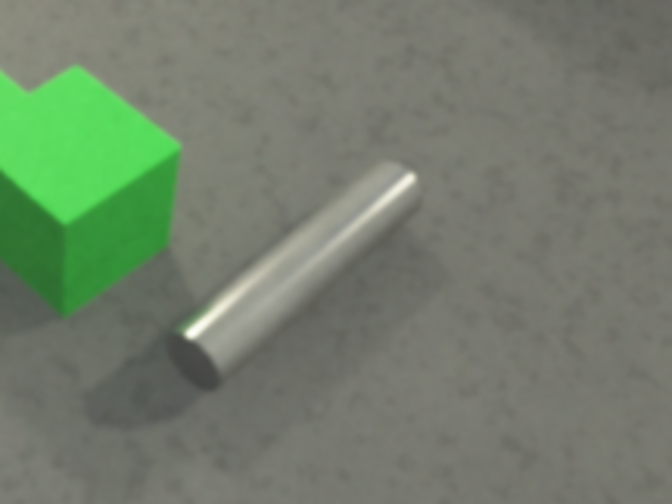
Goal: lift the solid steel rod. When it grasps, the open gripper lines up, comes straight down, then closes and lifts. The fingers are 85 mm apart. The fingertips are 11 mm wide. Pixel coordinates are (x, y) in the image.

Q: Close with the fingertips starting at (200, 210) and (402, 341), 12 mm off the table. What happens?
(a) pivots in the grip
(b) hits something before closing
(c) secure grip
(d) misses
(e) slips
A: c
